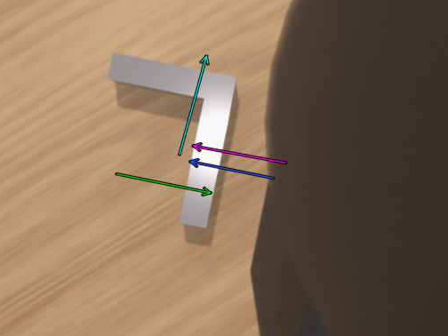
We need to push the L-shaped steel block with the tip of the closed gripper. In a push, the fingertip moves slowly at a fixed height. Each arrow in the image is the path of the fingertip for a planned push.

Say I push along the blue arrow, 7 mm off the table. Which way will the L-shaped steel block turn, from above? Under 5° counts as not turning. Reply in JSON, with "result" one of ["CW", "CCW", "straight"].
{"result": "CW"}
